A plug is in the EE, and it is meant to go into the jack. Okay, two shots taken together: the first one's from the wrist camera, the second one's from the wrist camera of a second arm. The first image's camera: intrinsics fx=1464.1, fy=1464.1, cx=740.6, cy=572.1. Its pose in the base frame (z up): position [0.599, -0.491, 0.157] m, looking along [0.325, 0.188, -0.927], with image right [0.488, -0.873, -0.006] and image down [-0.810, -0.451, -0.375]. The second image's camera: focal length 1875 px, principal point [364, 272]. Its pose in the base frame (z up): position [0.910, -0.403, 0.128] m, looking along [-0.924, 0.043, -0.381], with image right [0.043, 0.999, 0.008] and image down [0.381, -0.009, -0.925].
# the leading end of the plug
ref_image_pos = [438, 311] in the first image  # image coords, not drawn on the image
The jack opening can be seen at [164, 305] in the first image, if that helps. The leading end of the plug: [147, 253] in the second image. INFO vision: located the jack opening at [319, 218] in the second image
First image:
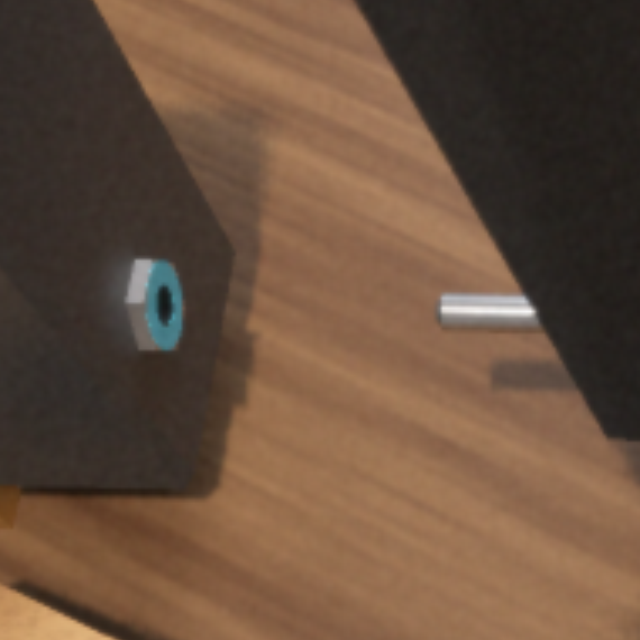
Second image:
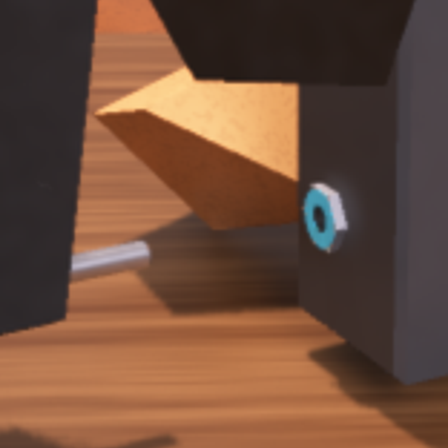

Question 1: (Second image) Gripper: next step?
It's lined up and straight, so slide it straight in.
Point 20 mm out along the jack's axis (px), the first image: [355, 309]
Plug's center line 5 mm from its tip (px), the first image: [486, 313]
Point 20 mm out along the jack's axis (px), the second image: [201, 242]
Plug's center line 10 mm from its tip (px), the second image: [83, 266]
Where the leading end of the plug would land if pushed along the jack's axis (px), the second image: [319, 219]
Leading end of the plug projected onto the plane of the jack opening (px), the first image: [165, 306]
